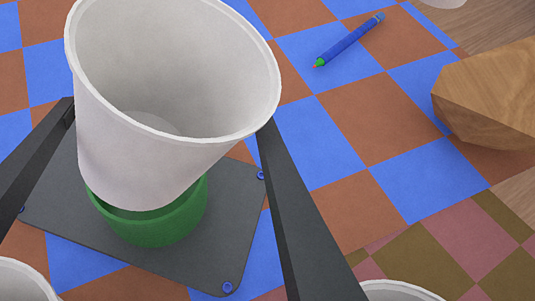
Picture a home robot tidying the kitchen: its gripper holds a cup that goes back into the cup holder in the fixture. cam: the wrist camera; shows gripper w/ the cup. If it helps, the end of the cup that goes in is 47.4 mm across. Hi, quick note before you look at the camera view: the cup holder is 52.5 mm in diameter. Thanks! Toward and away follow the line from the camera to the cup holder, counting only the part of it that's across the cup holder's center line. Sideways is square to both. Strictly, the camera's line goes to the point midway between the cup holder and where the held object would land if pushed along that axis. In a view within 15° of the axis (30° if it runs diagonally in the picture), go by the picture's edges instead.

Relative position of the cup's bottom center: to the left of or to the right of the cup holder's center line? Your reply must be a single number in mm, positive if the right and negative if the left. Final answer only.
-1.8

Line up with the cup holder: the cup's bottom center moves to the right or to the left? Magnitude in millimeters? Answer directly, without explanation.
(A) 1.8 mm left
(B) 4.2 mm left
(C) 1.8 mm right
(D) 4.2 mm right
C

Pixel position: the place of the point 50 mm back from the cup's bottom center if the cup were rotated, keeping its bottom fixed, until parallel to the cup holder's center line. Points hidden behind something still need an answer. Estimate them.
x=109, y=76

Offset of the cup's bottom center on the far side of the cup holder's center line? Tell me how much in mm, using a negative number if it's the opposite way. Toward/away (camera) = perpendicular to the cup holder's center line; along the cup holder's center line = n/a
-4.0

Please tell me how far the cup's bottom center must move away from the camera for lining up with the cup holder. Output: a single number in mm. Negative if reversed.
4.0

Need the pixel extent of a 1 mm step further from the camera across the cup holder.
1.9

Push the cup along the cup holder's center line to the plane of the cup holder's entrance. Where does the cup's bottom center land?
x=145, y=173

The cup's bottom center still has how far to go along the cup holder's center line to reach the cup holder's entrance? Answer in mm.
16.0 mm

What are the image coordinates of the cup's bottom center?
x=138, y=156

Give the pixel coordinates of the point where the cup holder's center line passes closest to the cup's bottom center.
x=140, y=147

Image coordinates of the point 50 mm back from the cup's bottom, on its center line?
x=171, y=79

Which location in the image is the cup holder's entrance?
x=146, y=164

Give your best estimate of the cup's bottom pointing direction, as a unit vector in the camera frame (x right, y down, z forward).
[-0.38, 0.57, 0.73]
